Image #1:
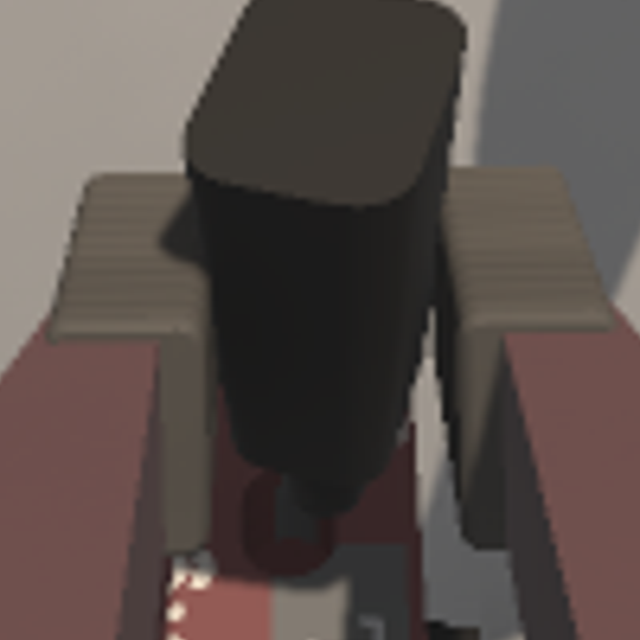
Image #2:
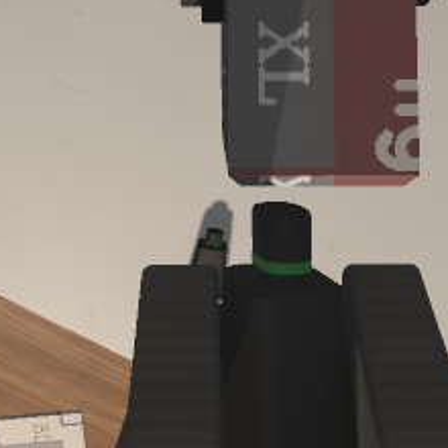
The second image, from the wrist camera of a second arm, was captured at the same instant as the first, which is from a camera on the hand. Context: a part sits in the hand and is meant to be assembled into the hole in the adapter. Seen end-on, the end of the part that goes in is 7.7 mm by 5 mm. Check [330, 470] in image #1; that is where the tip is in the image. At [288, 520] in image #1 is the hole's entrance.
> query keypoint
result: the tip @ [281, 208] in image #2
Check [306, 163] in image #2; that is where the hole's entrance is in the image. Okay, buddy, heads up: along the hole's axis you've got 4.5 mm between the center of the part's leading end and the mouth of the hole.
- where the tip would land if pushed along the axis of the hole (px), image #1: [330, 518]
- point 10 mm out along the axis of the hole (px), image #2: [307, 263]

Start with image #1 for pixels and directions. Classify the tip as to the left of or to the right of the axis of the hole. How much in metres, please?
0.003 m right

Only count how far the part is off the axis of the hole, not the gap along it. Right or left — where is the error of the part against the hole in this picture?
Right
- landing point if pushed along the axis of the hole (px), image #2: [280, 163]

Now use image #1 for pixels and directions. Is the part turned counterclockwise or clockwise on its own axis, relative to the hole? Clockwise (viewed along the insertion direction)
clockwise

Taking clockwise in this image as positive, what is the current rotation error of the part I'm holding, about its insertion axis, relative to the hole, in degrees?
+17°
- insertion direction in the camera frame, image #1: [0.01, 0.84, 0.55]

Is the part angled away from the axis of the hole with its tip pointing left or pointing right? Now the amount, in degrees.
0°

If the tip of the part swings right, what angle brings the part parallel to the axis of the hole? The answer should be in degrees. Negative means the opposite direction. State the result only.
0
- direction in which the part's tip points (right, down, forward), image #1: [0.00, 0.83, 0.55]

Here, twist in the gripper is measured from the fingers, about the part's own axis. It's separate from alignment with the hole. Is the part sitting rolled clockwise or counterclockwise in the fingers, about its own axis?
clockwise
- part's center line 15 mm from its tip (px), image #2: [282, 360]

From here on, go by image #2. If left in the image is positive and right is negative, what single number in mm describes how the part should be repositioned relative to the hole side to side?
-3 mm
